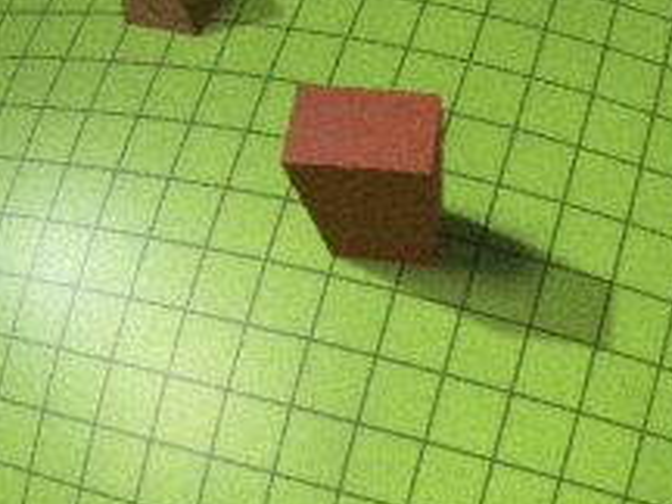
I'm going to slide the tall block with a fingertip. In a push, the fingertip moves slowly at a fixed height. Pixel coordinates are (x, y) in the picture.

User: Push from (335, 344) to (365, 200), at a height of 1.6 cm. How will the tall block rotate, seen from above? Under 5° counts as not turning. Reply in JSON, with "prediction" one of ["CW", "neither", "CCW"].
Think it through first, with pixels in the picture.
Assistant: In the picture, it goes mostly up.
The center of mass is at (376, 187). Projected to the push's height, it's at (382, 212).
The push's line passes left of the center of mass.
Pushing up, left of the center of mass, turns it clockwise.
Answer: {"prediction": "CW"}
